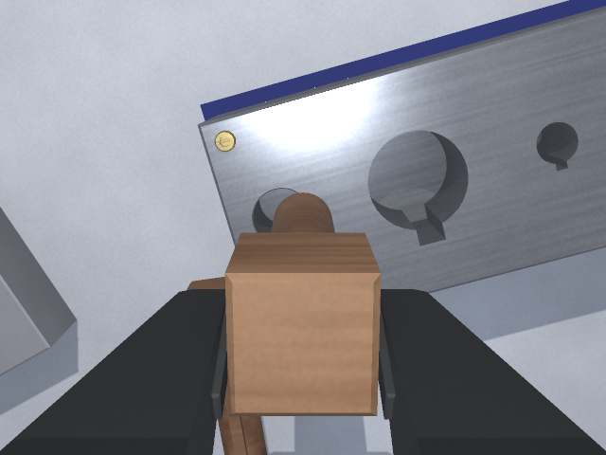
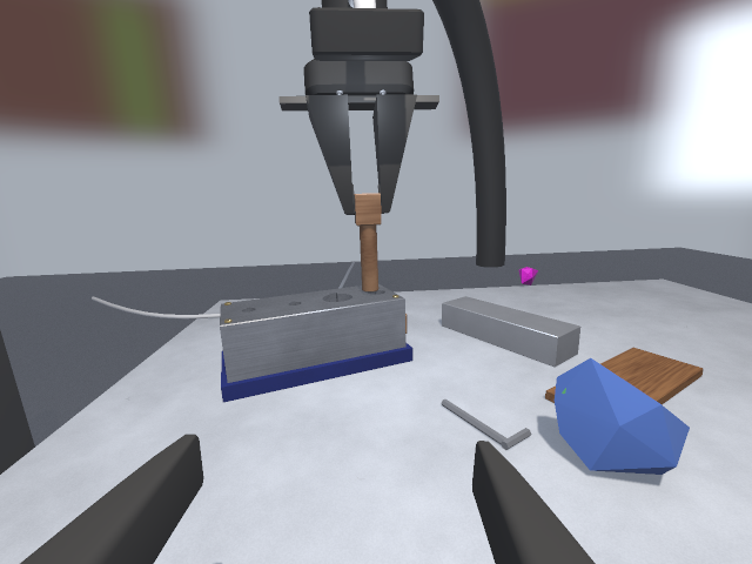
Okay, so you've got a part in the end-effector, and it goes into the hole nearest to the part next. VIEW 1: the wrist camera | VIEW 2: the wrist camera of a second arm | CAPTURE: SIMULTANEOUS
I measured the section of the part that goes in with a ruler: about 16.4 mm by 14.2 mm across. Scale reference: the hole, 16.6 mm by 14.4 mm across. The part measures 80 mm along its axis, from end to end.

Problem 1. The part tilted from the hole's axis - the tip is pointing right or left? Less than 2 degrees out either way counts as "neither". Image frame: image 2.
neither
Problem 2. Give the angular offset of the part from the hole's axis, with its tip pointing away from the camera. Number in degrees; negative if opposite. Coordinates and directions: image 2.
0
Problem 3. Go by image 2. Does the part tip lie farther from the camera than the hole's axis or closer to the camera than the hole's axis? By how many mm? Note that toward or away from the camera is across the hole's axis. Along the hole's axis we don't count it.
0 mm
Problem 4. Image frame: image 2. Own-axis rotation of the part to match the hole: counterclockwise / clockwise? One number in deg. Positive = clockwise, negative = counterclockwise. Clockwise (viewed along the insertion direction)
-15
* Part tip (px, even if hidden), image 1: [302, 220]
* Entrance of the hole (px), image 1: [282, 217]
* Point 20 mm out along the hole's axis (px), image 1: [279, 236]
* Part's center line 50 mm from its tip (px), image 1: [302, 281]
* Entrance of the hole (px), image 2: [376, 292]
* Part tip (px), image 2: [370, 290]
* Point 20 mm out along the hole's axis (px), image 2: [375, 269]
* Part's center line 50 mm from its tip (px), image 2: [368, 230]
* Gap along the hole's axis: 2 mm
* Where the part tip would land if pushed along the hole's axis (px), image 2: [370, 292]
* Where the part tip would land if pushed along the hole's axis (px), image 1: [302, 219]
